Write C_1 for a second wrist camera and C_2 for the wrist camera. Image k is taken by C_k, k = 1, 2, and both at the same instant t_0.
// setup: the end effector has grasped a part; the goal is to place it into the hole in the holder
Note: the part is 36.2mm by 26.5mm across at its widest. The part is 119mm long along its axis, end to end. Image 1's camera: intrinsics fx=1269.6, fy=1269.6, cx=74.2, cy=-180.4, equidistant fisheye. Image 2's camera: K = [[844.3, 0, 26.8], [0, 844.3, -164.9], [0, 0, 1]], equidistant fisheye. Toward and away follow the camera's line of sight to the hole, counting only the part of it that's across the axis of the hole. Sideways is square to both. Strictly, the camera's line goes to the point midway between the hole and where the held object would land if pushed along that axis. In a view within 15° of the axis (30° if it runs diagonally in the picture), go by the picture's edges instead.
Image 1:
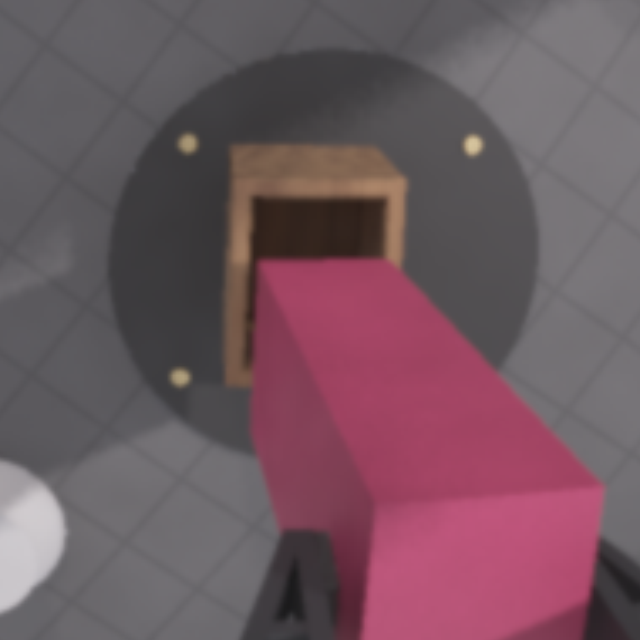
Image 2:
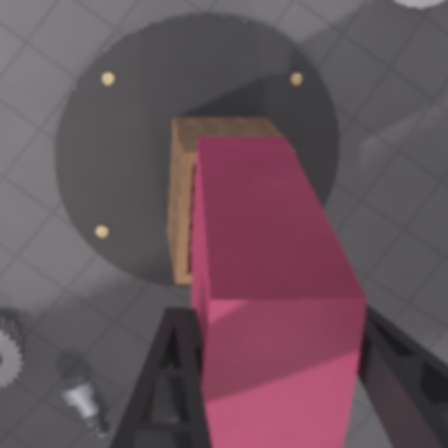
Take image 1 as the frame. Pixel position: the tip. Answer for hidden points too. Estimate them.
[319, 346]
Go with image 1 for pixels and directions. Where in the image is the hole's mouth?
[315, 285]
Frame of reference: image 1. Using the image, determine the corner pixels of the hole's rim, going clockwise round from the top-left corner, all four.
[251, 196], [387, 197], [377, 371], [244, 370]
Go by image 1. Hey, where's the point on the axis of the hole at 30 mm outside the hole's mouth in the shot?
[329, 325]
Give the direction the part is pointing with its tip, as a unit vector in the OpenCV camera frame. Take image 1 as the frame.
[0.03, 0.11, 0.99]
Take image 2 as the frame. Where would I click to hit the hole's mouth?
[235, 219]
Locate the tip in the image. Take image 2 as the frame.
[237, 193]
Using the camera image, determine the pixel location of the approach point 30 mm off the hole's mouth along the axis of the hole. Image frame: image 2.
[249, 253]
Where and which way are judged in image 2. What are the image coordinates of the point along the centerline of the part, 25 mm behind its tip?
[243, 219]
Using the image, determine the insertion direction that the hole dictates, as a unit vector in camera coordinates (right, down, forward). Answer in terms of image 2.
[0.10, 0.11, 0.99]
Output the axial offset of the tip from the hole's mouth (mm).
6.7
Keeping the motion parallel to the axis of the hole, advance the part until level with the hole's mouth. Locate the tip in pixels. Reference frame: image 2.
[234, 186]
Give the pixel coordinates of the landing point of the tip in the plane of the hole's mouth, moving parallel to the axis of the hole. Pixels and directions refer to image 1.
[317, 336]
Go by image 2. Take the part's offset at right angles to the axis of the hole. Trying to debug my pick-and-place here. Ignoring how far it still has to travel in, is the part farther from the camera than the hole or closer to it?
Closer
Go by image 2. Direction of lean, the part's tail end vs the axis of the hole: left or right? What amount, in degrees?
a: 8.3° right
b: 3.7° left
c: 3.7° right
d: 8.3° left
b
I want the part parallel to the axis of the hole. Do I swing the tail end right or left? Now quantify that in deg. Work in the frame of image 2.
3.7° right
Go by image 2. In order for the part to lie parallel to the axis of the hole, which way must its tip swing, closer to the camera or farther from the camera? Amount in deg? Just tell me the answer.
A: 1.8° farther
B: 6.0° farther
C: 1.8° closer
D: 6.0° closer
C
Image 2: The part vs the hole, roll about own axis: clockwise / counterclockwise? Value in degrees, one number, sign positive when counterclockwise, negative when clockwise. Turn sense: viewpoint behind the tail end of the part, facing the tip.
0.0
